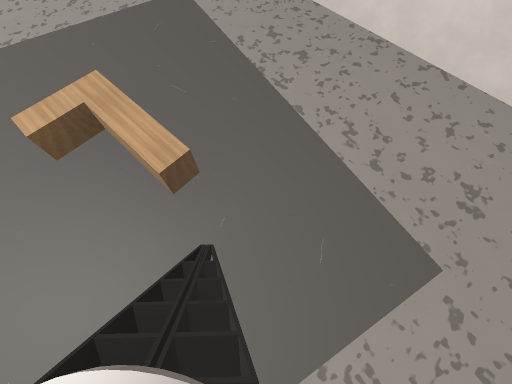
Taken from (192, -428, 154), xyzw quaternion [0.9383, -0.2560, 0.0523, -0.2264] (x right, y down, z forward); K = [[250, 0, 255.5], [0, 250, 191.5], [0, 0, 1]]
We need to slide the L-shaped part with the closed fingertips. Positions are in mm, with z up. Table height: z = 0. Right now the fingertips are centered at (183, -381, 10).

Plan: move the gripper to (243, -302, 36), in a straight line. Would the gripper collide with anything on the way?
No.

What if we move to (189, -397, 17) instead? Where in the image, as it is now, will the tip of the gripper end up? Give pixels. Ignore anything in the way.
(226, 266)

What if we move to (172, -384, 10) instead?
(190, 263)
